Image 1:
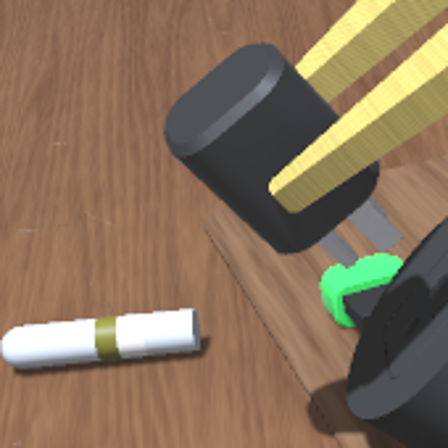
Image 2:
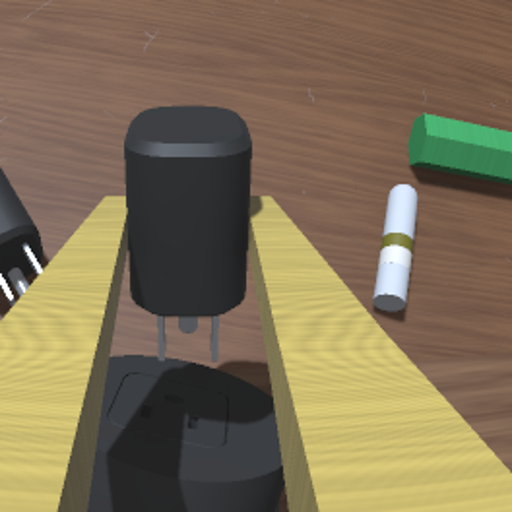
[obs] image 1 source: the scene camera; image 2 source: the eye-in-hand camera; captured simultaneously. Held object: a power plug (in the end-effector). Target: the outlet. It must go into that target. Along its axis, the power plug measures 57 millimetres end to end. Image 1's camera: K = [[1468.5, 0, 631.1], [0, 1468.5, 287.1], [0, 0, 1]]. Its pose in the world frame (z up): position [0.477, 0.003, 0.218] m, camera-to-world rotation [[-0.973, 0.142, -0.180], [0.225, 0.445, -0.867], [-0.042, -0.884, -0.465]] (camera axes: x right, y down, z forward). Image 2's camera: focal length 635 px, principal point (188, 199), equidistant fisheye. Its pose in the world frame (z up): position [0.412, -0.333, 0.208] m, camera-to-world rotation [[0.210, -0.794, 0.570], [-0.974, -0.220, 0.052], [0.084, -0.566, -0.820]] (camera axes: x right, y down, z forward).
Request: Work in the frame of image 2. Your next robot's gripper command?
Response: Swing the power plug's tail end 11° right and 14° away from the camera, pivoting on its leading end. Turn it 7° clockwise, as seen from its tail end. Move the power plug 5.7 mm away from the camera. Then guide it straight in.
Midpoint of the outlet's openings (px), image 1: (426, 309)
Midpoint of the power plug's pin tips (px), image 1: (369, 246)
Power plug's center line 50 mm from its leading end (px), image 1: (237, 112)
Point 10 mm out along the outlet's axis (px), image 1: (395, 289)
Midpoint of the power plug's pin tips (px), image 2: (188, 342)
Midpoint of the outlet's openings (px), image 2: (172, 407)
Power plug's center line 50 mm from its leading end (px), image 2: (188, 153)
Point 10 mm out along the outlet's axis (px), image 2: (179, 375)
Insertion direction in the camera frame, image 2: [-0.21, 0.96, 0.17]
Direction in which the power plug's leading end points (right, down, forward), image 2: [0.00, 0.92, 0.39]
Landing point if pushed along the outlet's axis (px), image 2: (170, 417)
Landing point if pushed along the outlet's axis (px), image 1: (440, 292)
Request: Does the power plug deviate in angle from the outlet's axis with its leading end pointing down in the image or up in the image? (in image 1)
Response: Down
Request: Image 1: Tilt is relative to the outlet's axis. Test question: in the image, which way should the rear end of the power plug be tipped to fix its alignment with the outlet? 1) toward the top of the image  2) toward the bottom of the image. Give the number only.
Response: 2
